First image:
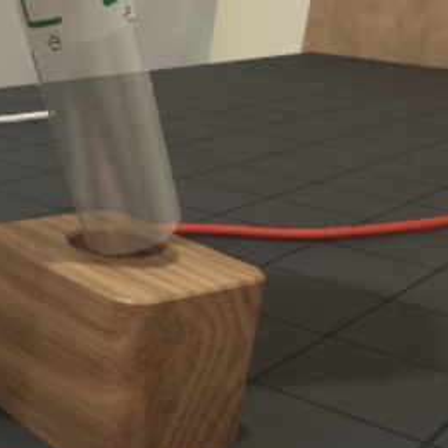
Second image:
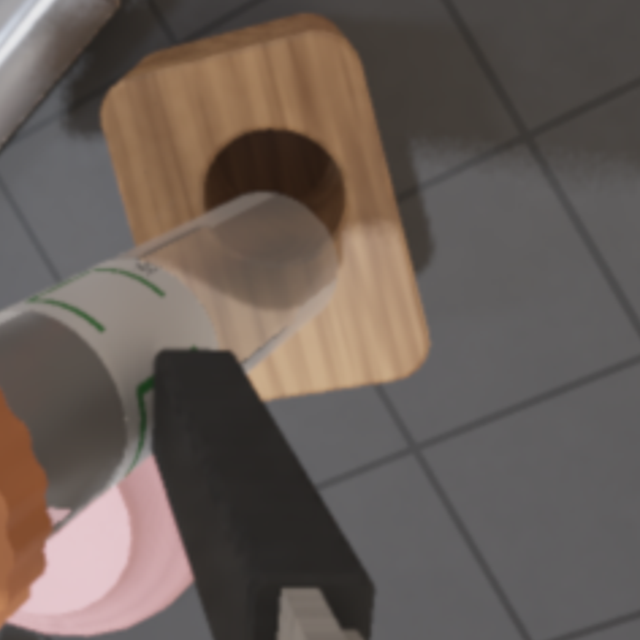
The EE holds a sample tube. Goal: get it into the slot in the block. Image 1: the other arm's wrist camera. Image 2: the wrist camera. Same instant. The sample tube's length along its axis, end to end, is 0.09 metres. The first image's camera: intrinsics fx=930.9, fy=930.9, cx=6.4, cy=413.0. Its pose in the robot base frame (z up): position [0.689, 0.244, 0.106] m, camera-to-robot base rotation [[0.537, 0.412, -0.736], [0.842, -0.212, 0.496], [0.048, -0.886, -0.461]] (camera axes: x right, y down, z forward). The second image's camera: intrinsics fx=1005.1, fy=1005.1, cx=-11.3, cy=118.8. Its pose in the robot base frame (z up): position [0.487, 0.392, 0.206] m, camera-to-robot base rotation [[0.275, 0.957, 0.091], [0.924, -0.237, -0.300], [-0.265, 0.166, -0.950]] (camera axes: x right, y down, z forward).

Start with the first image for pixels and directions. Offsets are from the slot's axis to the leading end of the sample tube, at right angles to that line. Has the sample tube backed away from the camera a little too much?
No

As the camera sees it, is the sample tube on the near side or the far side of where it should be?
the near side

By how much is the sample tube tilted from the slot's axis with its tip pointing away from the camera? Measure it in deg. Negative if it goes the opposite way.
+8

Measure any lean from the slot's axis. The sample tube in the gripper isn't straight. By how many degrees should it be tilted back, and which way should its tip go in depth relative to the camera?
8°, tip toward the camera

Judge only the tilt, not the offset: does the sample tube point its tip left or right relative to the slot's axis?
Right

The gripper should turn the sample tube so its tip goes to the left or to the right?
So the tip goes to the left.

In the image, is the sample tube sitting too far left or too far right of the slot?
Right

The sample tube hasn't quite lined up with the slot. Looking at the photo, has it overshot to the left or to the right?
It has overshot to the right.

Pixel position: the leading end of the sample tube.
(134, 234)

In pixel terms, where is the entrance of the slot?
(116, 241)

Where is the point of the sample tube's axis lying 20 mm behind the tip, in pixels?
(112, 149)

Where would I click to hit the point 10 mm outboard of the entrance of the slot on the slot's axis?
(120, 199)

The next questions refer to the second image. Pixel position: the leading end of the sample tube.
(271, 258)

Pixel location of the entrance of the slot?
(272, 197)

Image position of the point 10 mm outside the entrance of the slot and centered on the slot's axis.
(273, 212)

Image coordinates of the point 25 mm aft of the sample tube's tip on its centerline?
(205, 301)

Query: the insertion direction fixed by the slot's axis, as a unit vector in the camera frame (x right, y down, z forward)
[0.27, -0.17, 0.95]

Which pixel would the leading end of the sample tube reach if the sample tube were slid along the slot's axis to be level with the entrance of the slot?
(271, 250)

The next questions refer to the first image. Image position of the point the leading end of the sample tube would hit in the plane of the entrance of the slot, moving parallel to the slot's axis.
(131, 253)
